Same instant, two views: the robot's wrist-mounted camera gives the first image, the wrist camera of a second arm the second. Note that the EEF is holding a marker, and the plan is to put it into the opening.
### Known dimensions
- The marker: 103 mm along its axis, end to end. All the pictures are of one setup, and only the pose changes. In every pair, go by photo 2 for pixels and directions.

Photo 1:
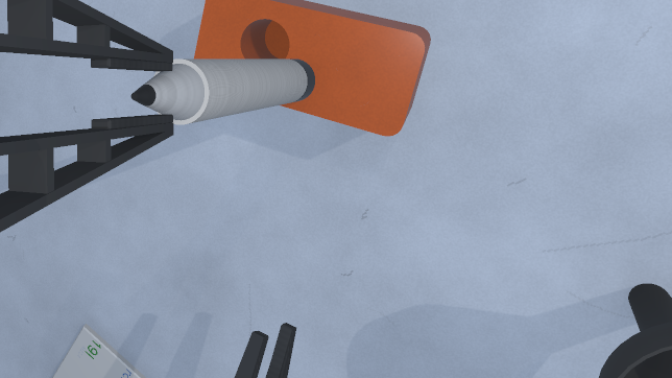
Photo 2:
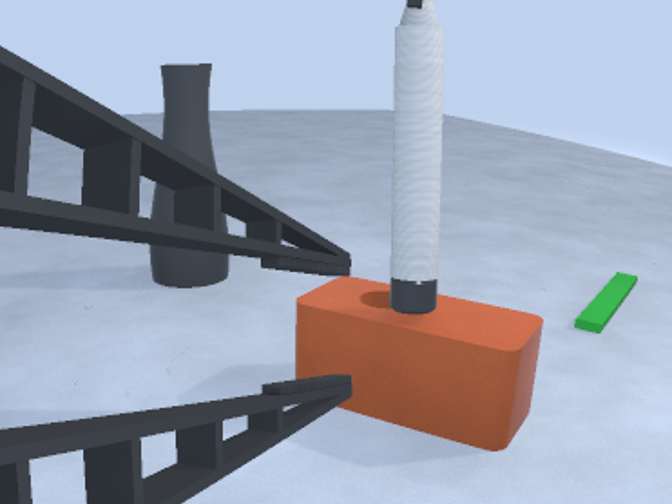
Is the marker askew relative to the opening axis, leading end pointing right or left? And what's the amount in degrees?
2° right

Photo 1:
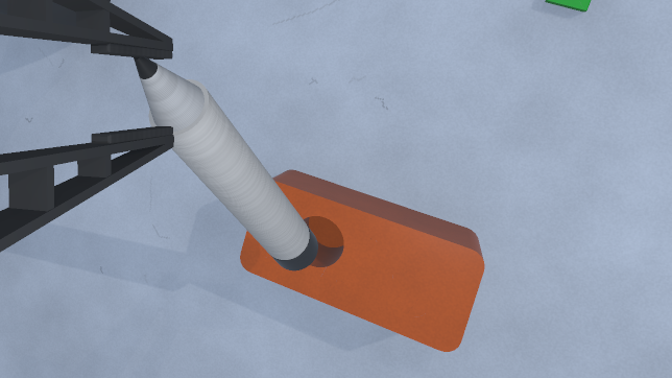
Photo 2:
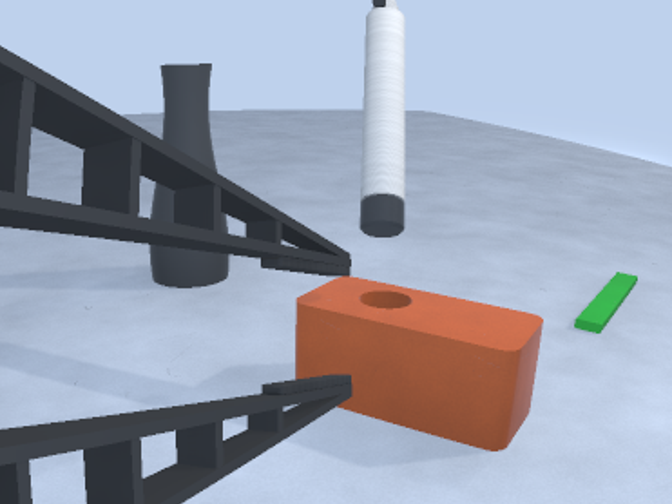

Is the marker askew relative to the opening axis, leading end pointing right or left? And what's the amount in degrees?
2° right

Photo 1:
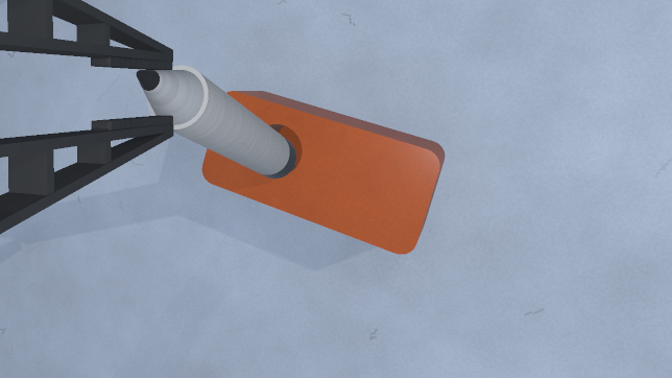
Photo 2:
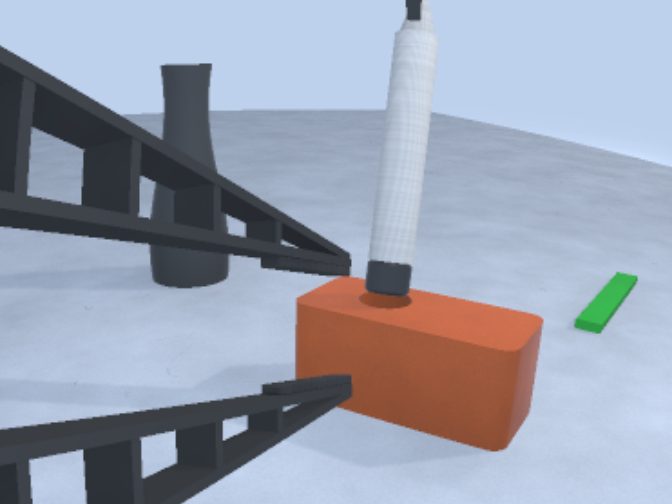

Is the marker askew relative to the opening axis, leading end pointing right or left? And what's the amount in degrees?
4° left
